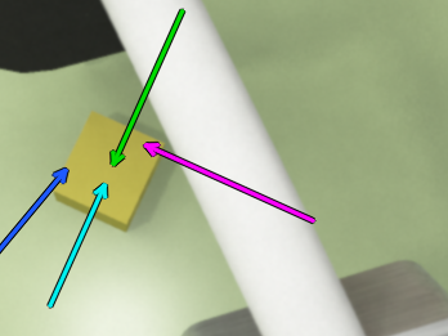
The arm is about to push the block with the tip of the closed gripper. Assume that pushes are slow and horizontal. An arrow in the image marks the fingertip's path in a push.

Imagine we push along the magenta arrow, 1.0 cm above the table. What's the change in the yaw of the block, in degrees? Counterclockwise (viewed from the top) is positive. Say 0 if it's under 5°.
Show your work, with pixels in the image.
The push goes from [312, 220] to [146, 145].
In the image, it goes mostly left.
The center of mass is at [109, 172].
The push's line passes above the center of mass.
Pushing left, above the center of mass, turns it counterclockwise.
Answer: 27
